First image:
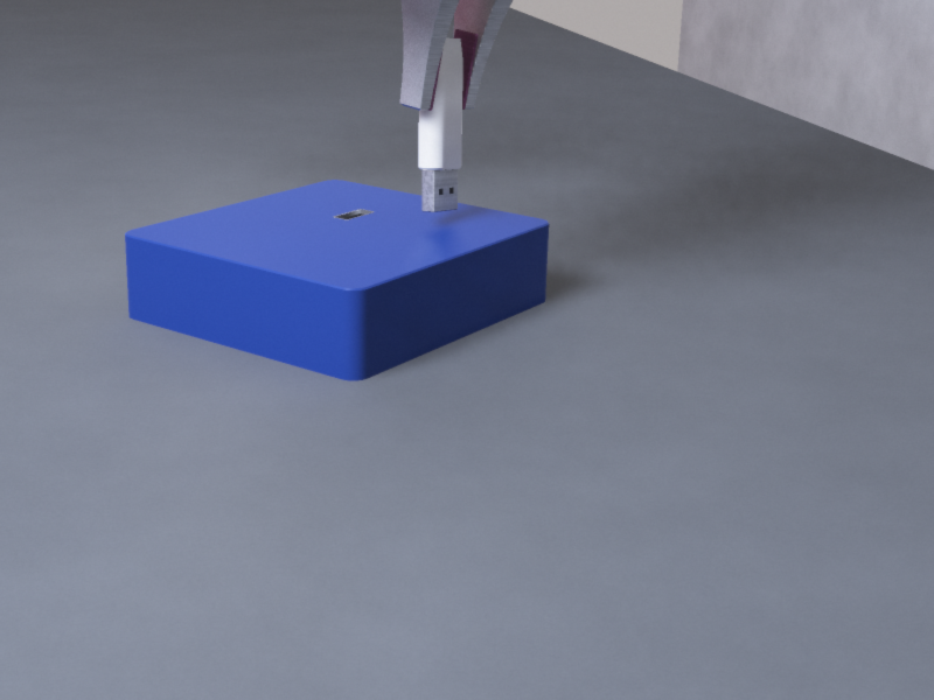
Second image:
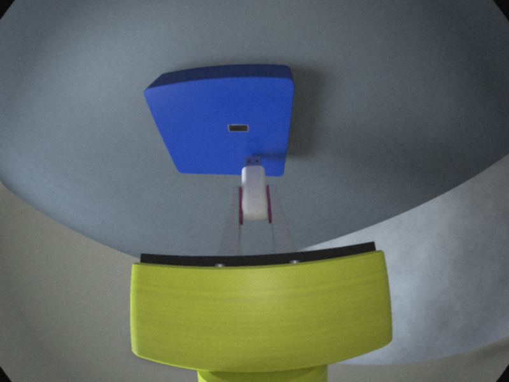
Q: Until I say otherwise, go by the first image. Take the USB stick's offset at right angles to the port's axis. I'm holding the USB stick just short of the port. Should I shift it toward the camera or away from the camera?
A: I should shift it away from the camera.

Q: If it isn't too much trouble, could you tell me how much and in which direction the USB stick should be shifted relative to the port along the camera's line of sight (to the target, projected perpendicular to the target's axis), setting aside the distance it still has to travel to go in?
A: 7.9 mm away from the camera

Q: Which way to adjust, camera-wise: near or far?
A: Far.

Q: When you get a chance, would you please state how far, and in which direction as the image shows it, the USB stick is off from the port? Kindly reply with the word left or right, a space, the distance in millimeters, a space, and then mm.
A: right 24.9 mm

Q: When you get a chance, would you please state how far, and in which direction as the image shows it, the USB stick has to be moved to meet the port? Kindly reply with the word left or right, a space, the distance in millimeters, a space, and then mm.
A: left 24.9 mm

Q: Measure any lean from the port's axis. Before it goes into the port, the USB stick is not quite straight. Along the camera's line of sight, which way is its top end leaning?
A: Away from the camera

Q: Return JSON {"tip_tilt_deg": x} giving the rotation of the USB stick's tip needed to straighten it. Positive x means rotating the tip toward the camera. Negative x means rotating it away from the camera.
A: {"tip_tilt_deg": -8}

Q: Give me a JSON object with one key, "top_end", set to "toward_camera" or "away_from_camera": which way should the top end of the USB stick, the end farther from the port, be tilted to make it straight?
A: {"top_end": "toward_camera"}
